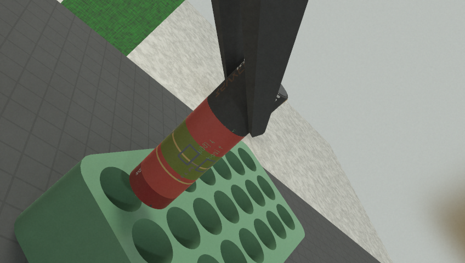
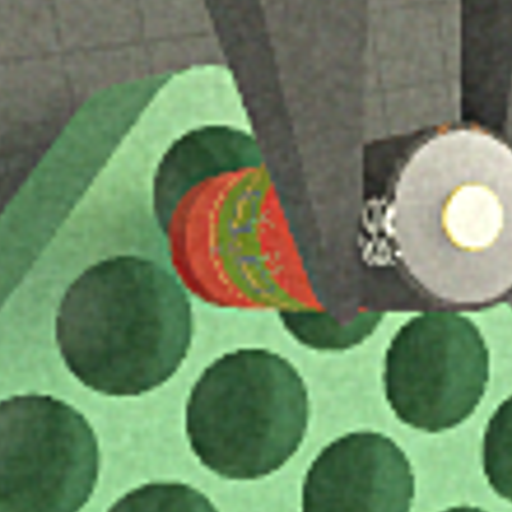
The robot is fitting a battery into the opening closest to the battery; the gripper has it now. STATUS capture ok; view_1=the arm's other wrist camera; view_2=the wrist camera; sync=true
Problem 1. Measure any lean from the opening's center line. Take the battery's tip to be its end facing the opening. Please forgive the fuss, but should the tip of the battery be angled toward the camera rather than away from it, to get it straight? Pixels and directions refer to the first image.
Yes
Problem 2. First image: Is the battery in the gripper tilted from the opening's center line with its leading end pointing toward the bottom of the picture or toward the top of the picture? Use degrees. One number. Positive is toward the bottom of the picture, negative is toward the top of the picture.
+4
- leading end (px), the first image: (149, 189)
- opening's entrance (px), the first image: (121, 188)
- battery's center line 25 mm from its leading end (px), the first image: (188, 152)
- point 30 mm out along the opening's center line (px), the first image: (171, 148)
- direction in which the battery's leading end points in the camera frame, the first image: [-0.69, 0.63, 0.34]
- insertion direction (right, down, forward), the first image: [-0.75, 0.58, 0.31]
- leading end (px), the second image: (231, 241)
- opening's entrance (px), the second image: (218, 194)
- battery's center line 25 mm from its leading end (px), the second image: (297, 235)
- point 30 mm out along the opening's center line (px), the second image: (295, 196)
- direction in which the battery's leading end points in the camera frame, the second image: [-0.47, -0.02, 0.88]
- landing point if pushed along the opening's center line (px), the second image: (209, 239)
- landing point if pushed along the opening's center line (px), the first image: (134, 201)
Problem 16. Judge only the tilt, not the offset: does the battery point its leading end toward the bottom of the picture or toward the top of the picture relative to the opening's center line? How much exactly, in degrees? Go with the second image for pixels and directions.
down, 5 degrees
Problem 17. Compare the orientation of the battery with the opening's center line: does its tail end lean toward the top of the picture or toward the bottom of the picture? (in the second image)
up
